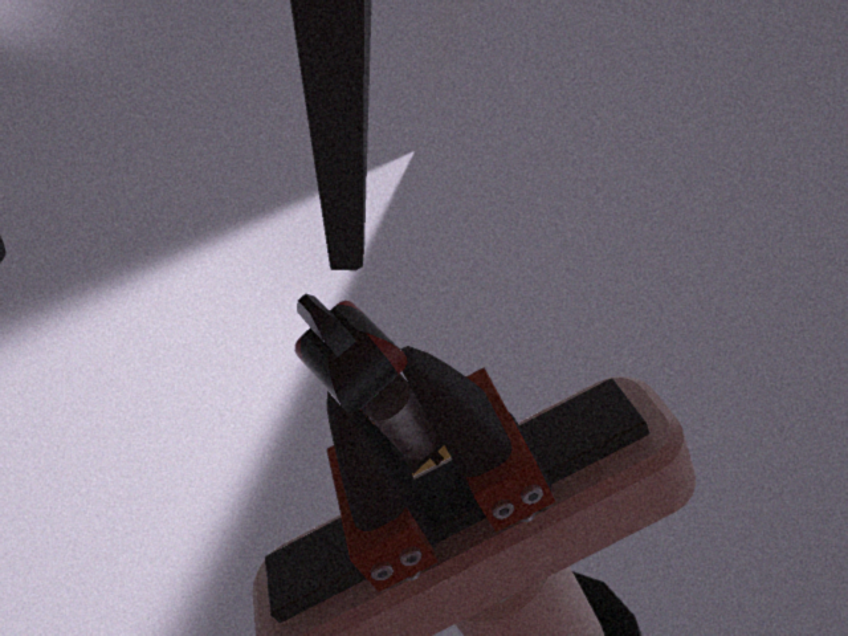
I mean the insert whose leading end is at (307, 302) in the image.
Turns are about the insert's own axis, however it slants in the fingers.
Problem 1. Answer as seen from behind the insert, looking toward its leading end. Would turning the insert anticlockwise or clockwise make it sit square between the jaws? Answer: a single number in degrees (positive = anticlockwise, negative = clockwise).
18
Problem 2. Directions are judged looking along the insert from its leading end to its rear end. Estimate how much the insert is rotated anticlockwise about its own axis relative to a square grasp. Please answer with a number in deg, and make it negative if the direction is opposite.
18
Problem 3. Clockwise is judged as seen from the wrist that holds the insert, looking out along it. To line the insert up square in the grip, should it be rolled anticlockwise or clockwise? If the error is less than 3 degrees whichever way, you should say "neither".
Anticlockwise
